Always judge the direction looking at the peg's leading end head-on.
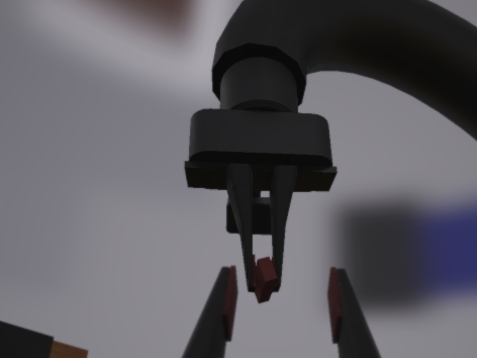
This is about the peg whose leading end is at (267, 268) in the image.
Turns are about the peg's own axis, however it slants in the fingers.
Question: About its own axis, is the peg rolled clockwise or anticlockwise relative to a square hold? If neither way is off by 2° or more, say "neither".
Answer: Anticlockwise

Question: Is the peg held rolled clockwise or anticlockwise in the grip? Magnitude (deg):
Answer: Anticlockwise, 17°
